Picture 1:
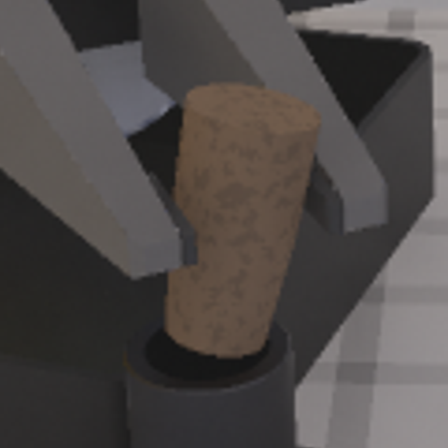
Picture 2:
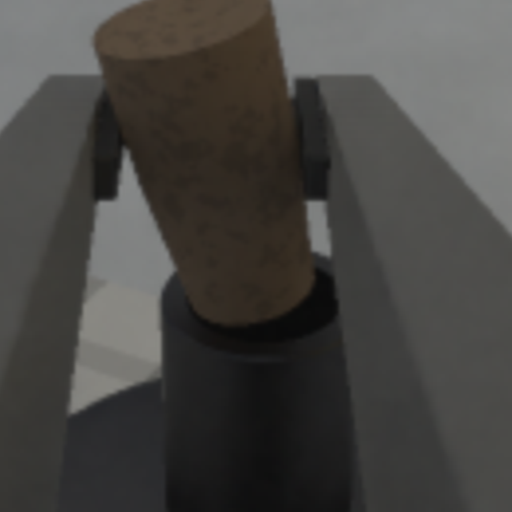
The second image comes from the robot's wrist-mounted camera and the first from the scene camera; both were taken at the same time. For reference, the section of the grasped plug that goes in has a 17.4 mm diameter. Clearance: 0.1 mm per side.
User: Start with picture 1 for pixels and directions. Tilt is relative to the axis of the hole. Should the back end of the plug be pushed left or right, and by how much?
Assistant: Left, 13°
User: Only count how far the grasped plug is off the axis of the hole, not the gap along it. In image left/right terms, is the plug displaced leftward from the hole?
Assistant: No
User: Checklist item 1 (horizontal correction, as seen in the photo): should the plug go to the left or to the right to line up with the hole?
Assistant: Left
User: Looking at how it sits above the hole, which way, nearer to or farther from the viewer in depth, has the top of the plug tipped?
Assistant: Away from the viewer
